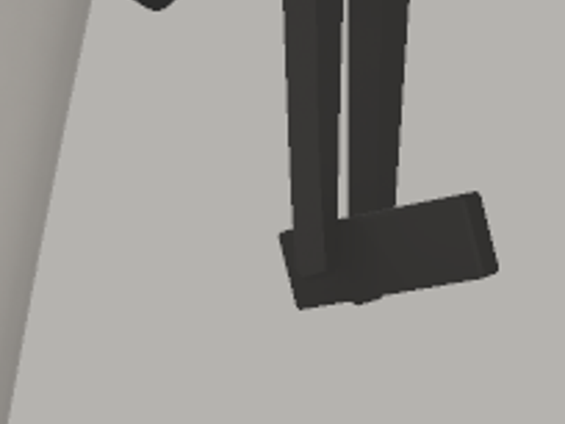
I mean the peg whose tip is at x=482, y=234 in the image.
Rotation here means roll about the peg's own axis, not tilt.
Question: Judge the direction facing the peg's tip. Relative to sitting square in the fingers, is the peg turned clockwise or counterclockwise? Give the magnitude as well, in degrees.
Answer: counterclockwise, 31 degrees

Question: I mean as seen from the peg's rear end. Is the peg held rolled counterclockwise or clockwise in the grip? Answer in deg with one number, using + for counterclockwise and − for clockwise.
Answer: -31

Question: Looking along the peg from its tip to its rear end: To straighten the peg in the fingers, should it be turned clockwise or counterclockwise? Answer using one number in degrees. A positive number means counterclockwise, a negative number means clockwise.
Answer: -31

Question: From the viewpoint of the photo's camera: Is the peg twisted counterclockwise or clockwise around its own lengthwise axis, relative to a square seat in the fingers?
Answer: counterclockwise
